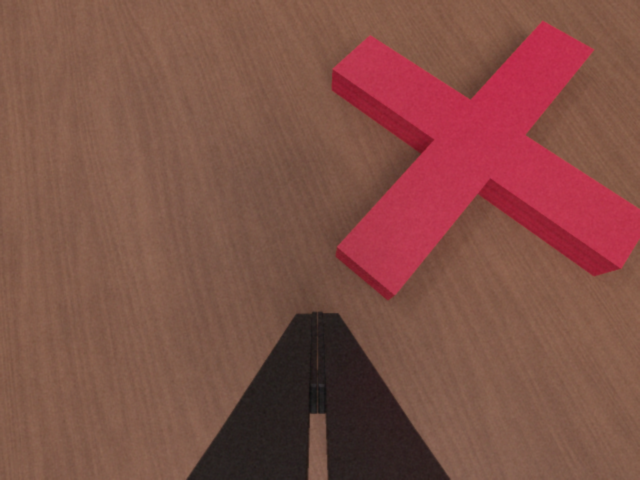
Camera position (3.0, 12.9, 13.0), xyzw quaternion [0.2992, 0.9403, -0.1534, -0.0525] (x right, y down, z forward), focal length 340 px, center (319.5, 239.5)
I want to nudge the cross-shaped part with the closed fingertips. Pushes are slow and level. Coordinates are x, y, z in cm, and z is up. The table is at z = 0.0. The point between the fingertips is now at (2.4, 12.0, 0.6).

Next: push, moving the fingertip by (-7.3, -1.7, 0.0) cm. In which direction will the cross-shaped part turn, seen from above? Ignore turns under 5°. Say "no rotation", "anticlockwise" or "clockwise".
no rotation
